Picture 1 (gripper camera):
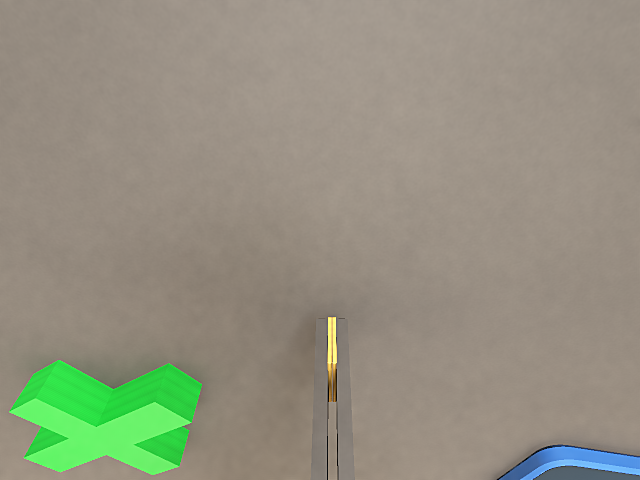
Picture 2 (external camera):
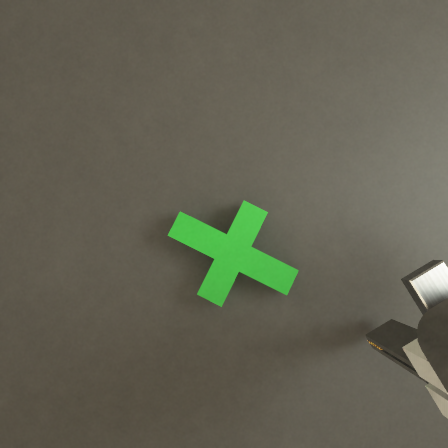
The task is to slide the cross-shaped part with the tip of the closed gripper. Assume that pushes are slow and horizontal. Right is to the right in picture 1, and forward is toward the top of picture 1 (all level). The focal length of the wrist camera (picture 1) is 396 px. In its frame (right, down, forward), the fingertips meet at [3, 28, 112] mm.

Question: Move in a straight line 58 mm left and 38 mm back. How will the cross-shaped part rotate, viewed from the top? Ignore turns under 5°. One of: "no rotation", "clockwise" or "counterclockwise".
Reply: no rotation

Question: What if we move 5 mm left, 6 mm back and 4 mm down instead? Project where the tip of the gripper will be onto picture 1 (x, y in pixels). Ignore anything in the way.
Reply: [313, 338]

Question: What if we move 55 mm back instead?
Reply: [329, 430]
